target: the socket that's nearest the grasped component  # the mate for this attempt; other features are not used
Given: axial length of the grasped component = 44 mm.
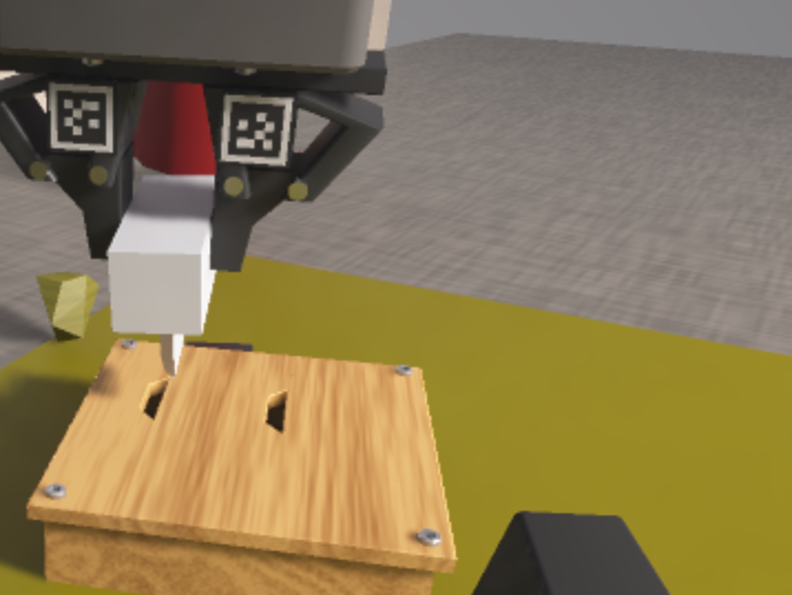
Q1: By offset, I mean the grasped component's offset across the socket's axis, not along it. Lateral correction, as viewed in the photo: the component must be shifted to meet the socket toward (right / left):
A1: Left
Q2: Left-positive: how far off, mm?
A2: -5.2 mm
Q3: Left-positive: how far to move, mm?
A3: 5.2 mm
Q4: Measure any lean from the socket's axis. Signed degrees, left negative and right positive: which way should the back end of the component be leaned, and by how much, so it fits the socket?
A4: +3.4°
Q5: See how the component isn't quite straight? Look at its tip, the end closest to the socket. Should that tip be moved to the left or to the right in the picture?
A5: Left
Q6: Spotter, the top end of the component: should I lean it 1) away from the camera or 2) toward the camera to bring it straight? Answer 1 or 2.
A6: 1
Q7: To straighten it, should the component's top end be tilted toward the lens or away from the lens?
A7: Away from the lens, 5.6 degrees.
